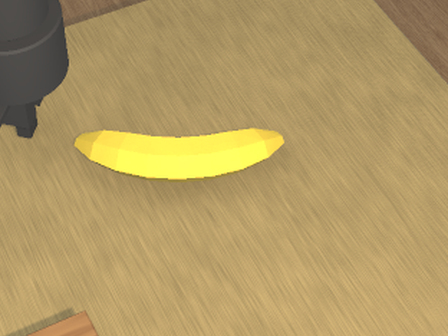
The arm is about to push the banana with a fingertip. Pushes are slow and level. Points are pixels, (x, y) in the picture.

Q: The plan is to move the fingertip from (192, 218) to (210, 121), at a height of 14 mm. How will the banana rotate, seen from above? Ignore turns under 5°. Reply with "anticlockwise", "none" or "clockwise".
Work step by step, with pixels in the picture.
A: In the picture, it goes mostly up.
The center of mass is at (179, 154).
The push's line passes right of the center of mass.
Pushing up, right of the center of mass, turns it counterclockwise.
Answer: anticlockwise
